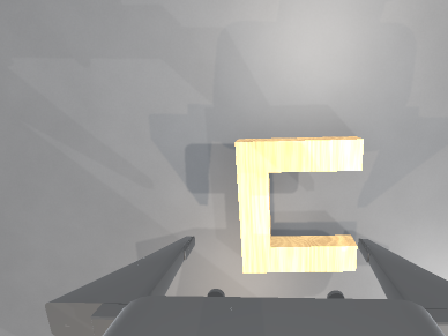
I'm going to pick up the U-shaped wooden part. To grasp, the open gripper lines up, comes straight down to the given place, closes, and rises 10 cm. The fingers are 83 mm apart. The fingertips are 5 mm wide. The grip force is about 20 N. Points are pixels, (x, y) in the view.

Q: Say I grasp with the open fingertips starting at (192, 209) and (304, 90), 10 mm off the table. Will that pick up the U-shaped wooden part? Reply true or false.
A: false
